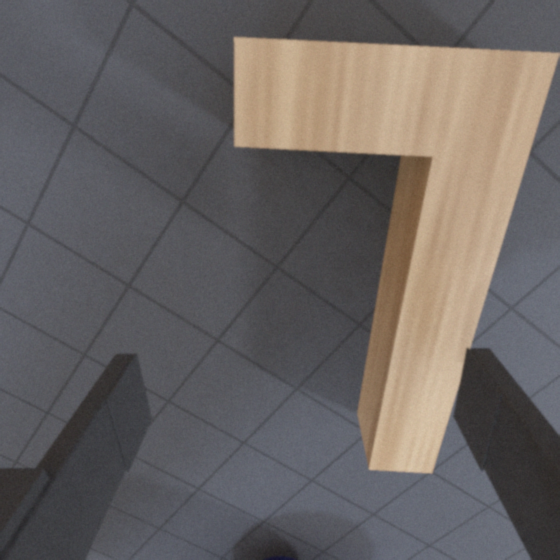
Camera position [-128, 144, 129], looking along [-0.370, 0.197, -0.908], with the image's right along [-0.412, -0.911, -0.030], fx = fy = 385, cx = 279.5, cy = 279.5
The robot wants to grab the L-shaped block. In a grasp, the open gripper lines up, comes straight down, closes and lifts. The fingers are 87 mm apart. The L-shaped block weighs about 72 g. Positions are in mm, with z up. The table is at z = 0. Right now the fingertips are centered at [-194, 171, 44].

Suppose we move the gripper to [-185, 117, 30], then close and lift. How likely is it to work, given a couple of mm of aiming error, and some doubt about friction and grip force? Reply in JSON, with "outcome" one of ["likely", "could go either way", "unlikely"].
{"outcome": "could go either way"}

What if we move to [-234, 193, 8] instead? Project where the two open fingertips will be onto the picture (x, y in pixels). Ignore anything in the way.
[182, 414] and [393, 412]
